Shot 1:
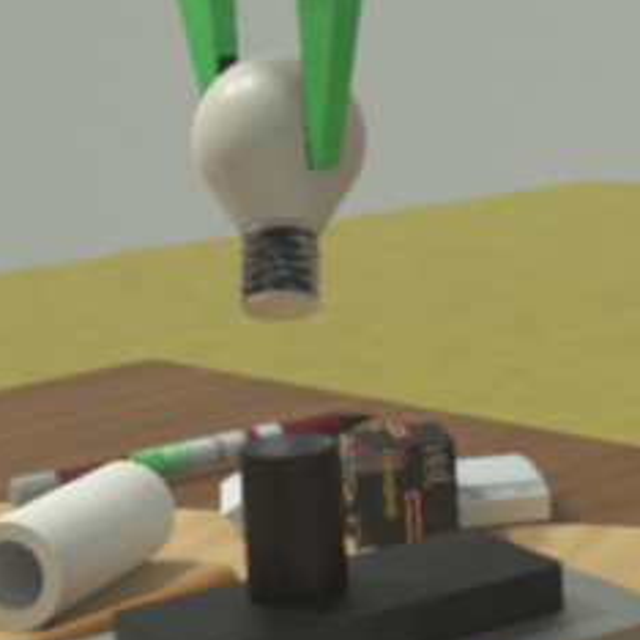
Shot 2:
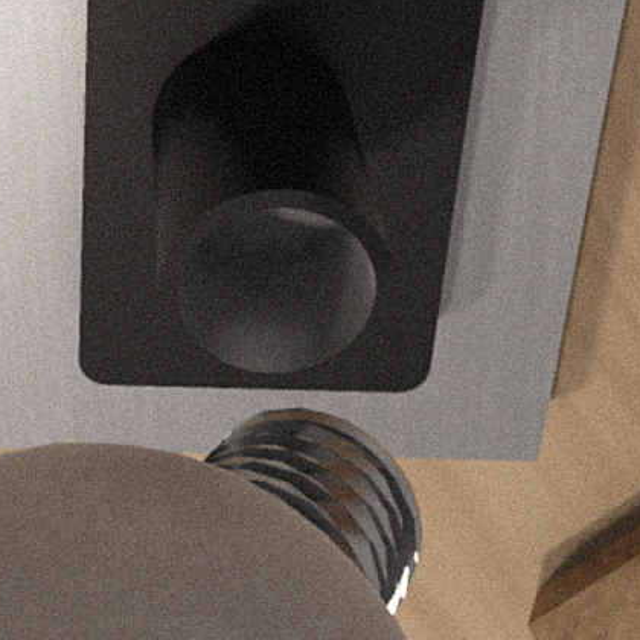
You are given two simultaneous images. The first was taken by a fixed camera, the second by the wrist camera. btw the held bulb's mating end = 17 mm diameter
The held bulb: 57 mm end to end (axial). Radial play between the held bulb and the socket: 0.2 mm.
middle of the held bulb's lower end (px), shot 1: (281, 309)
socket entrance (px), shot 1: (289, 444)
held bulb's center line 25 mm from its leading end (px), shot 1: (280, 197)
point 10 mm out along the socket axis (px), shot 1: (286, 397)
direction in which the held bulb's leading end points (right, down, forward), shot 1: [0.08, 0.92, -0.38]
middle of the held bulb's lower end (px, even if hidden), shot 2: (311, 515)
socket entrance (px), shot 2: (277, 292)
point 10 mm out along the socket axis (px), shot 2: (287, 360)
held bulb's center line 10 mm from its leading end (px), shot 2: (268, 574)
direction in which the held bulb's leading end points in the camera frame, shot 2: [0.40, -0.15, 0.90]
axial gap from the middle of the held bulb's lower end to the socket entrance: 28.8 mm
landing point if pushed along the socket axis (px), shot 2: (277, 291)
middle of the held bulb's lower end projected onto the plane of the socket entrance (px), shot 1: (289, 444)

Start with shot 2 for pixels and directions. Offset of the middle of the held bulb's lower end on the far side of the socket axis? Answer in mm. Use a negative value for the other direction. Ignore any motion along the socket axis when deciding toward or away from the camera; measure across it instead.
-0.1

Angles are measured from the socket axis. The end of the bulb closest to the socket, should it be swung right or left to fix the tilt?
It should be swung left.

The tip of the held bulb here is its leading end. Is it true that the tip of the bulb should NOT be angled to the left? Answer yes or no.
no

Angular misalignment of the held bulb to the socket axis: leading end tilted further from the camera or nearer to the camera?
further

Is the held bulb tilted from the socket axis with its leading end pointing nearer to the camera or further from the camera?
further

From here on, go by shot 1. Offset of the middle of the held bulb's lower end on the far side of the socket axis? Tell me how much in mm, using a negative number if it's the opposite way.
0.0
